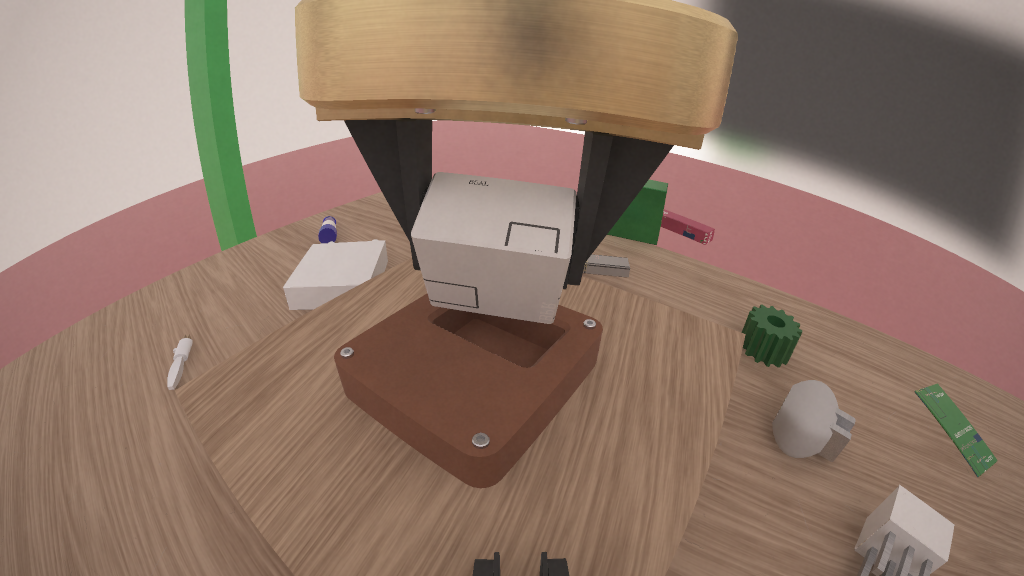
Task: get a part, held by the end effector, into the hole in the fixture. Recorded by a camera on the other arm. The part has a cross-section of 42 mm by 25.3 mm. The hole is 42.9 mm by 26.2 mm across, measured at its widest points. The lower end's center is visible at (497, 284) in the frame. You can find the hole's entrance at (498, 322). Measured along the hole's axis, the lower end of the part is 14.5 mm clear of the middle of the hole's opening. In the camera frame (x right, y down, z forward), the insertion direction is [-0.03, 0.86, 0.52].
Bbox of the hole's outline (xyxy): [429, 288, 567, 365]
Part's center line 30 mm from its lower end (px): (496, 228)
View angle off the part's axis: 32°
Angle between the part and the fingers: 23°
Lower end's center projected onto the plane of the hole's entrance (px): (496, 318)
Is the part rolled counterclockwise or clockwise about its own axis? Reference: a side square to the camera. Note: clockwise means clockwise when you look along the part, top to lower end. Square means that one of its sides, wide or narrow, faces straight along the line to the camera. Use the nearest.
Clockwise
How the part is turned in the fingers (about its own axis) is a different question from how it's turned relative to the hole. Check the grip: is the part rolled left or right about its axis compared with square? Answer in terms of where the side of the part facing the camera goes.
Left
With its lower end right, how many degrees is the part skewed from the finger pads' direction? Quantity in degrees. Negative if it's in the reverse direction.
0
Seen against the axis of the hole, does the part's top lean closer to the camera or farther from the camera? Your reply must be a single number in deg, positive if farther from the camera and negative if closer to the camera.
-28
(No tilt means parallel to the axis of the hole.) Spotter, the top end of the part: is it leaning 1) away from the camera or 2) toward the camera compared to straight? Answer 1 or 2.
2
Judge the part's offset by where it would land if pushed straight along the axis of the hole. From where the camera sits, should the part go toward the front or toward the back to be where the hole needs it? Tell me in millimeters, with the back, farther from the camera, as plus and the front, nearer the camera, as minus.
-2.5 mm
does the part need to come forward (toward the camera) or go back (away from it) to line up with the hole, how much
forward, 2.5 mm
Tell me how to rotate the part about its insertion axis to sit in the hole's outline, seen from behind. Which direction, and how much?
Clockwise, 26 degrees
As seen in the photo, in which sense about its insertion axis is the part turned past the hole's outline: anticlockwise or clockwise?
anticlockwise
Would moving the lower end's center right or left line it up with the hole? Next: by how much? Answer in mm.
Right, 0.5 mm
